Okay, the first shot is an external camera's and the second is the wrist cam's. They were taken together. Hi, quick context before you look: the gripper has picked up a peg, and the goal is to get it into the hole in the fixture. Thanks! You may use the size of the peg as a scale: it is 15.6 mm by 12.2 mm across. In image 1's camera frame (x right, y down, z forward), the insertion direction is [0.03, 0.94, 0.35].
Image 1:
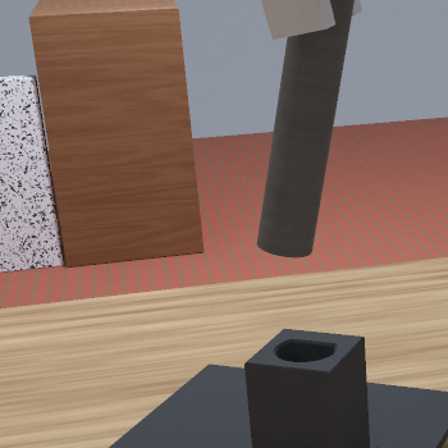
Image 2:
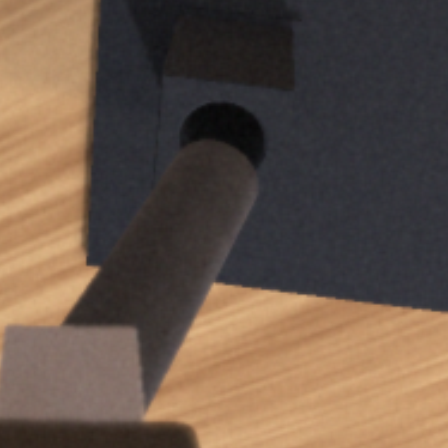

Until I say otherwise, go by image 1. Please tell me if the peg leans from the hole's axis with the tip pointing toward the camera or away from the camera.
Away
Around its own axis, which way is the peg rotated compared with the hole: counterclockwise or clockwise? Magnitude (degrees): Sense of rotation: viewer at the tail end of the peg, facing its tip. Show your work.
Across its tip, its midline runs from [259, 240] to [310, 254]
Matched to the hole, that would run from [259, 239] to [309, 254]
So it's rolled about 1° counterclockwise
Answer: 1° counterclockwise
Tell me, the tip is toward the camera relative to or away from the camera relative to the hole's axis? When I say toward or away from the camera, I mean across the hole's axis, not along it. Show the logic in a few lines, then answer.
Image 1: tip at [284, 247], hole at [305, 349]
Image 2: tip at [214, 180], hole at [221, 142]
Let g be the gap along the axis, d the offset away from image 1's camera, and s the offset to the right in image 1
s ≈ -3.9 mm
In image 1 it looks 28.8 mm out along the axis: 0.92 g + 0.39 d = 28.8
In image 2 it looks 6.7 mm out along the axis: 0.43 g + 0.81 d + 0.4 s = 6.7
Solving: g = 34.8 mm, d = -8.3 mm
Answer: Toward
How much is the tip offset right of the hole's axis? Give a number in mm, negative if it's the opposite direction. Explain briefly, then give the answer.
Tip at [284, 247], hole at [305, 349]
Gap along the axis ≈ 35.1 mm
Pushed straight in, it lands at [293, 361]
Its miss has a component of 13.3 px left
Scale that way ≈ 3.4 px/mm
Offset = 13.3 / 3.4 = 3.9 mm
Answer: -3.9
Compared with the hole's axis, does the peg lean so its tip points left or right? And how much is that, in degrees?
13° left
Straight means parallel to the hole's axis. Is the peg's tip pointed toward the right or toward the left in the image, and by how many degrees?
Toward the left, 13°
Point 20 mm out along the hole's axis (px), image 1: [301, 286]
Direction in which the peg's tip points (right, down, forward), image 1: [-0.19, 0.92, 0.35]
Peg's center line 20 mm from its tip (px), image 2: [177, 242]
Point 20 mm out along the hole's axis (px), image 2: [215, 187]
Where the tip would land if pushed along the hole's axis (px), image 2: [225, 100]
